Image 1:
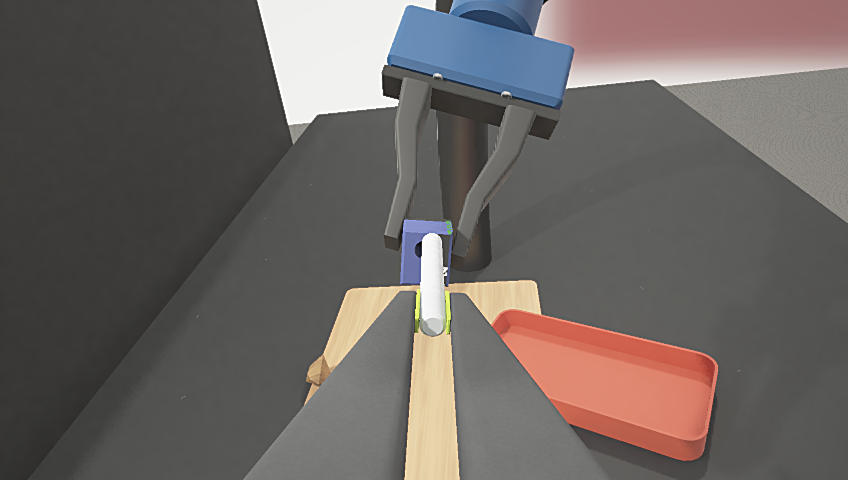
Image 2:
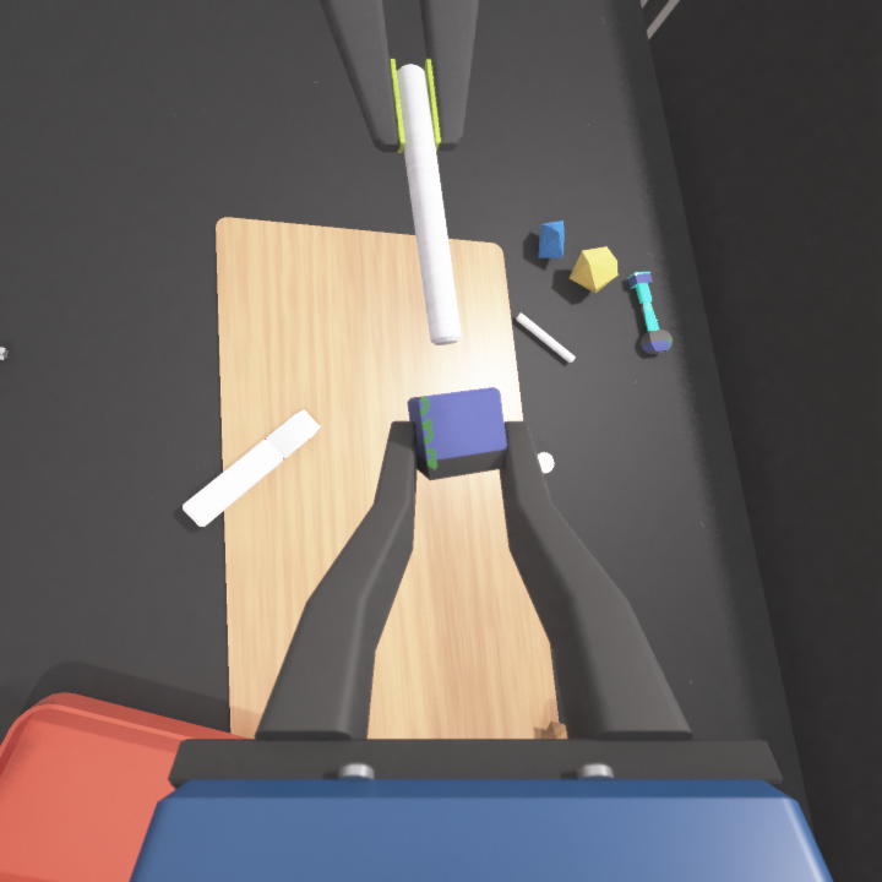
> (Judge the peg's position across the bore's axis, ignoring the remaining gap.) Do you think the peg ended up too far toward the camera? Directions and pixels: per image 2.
Yes
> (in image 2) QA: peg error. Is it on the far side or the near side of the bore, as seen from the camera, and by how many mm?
Near side, 8.0 mm
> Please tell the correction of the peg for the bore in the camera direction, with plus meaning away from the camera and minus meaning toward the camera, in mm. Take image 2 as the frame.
+8.0 mm
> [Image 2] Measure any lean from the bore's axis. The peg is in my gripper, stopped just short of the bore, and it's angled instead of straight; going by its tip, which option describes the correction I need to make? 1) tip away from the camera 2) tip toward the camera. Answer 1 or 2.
1
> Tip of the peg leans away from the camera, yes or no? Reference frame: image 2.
No
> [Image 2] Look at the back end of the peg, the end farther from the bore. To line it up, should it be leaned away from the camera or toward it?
Toward it
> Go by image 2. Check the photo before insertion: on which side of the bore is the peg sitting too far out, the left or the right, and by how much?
The left, 1.1 mm
